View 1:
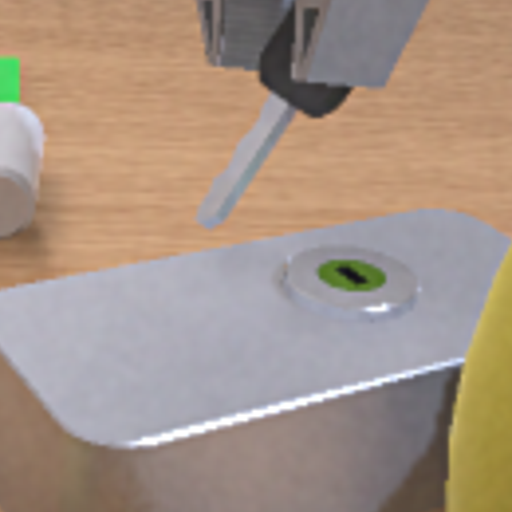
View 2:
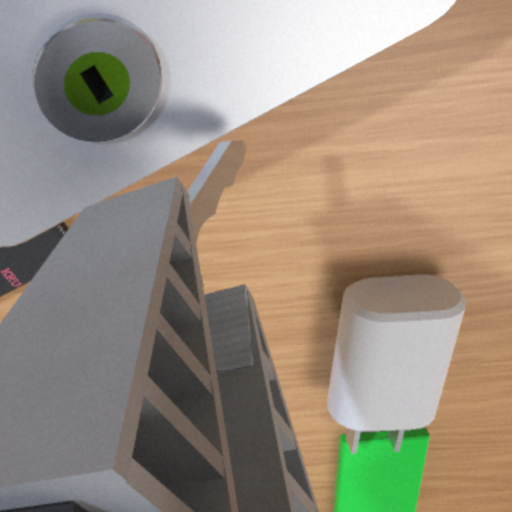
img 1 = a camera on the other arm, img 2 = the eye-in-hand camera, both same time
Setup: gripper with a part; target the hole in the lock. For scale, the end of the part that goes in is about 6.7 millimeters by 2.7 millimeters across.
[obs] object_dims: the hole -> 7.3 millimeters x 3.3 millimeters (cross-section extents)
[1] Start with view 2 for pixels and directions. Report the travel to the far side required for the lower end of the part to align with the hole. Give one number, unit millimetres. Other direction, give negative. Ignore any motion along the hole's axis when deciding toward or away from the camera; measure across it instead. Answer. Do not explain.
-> -17.8
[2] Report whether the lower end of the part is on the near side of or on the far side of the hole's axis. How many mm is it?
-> Far side, 17.8 mm
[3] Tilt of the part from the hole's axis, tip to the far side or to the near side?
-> Near side
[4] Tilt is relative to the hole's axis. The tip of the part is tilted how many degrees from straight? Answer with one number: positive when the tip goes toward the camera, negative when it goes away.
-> +11°
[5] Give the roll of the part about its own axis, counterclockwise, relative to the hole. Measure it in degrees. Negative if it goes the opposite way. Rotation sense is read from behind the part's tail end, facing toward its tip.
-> -2
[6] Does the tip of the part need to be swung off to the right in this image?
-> No.
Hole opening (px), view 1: (351, 275)
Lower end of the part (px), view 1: (202, 224)
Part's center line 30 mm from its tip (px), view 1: (291, 91)
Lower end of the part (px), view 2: (238, 145)
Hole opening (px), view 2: (96, 84)
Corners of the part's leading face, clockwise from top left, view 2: (230, 142), (242, 140), (246, 148), (234, 150)
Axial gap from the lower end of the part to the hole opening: 2.2 mm
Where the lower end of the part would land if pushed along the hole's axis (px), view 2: (237, 140)
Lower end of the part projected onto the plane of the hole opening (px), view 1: (201, 235)
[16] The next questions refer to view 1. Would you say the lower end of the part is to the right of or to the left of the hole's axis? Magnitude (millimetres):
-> Left, 28.5 mm
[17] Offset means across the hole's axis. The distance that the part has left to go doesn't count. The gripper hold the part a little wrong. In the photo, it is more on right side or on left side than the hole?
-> Left side
